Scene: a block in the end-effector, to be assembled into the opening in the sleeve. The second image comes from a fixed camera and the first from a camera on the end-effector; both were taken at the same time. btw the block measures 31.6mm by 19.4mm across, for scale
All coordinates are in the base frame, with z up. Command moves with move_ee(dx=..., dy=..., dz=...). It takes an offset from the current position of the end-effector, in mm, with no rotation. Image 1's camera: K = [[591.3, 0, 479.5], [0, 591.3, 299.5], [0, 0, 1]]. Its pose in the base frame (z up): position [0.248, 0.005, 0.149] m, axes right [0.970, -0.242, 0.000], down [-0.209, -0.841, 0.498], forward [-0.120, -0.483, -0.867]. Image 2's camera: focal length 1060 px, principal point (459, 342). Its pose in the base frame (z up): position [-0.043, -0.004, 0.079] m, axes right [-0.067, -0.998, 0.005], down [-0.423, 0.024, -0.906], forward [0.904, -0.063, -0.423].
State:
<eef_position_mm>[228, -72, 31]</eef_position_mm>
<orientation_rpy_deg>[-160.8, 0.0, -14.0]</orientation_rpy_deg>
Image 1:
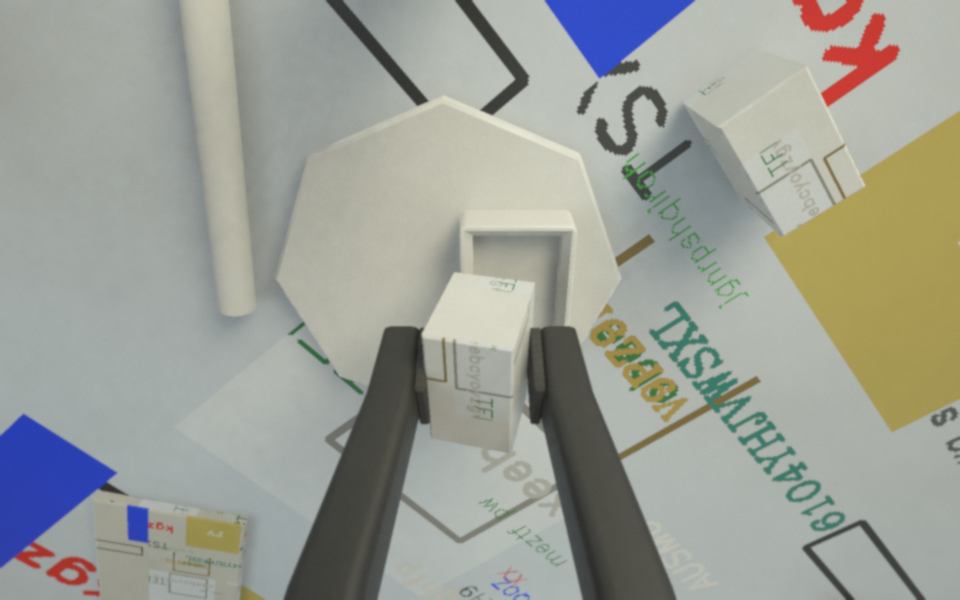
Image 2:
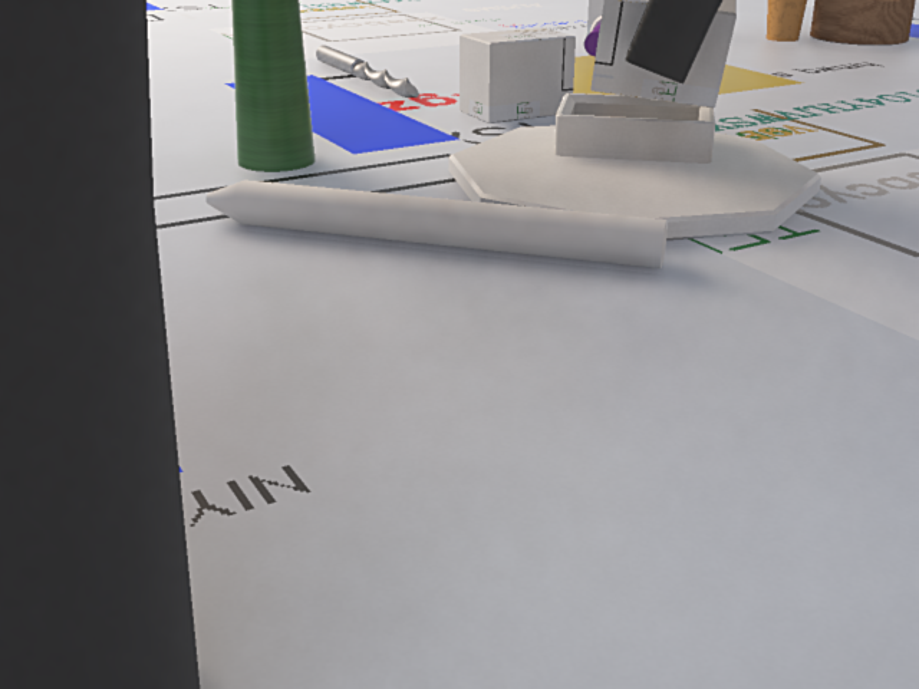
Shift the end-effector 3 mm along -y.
move_ee(dx=0, dy=-3, dz=0)
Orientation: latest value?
[-160.8, 0.0, -14.0]
